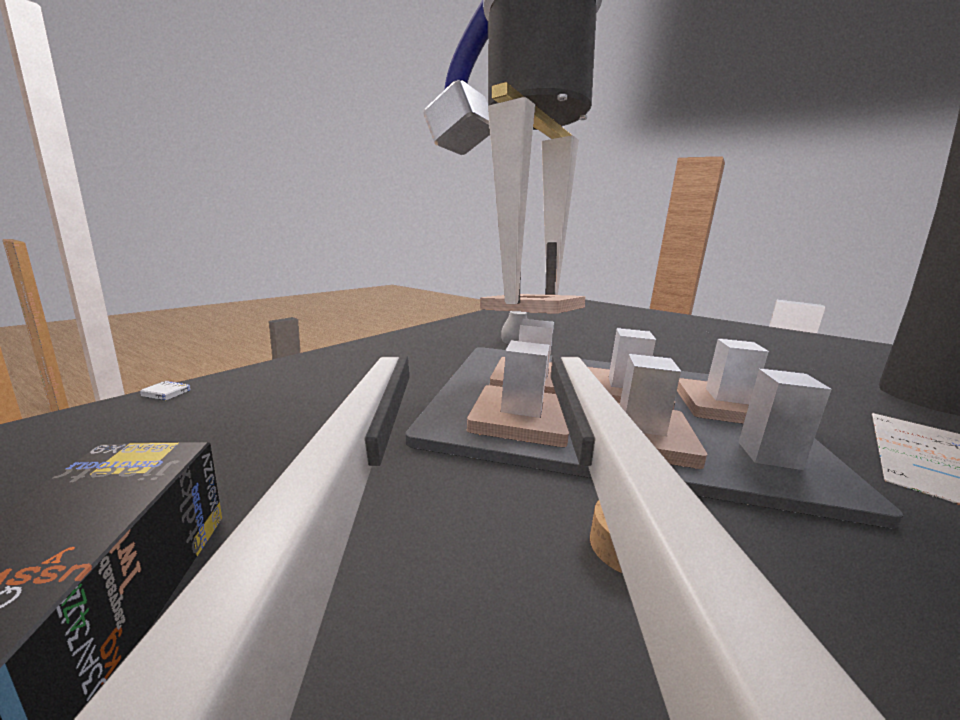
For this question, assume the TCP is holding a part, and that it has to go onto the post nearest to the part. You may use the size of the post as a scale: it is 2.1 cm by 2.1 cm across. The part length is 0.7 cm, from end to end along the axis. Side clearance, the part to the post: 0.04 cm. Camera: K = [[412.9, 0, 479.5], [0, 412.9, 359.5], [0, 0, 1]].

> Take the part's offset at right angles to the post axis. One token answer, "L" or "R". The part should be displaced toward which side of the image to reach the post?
R
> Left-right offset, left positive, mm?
3.5 mm
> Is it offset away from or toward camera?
Toward
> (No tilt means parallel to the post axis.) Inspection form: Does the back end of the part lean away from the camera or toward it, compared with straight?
The back end leans 5° away from the camera.
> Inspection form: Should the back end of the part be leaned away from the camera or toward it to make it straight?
The back end should be leaned 5° toward the camera.
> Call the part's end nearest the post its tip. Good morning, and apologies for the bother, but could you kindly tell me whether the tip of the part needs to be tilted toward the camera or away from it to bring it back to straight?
Away
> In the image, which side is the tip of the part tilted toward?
Right
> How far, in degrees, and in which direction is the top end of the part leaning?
4° to the left
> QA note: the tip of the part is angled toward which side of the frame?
Right
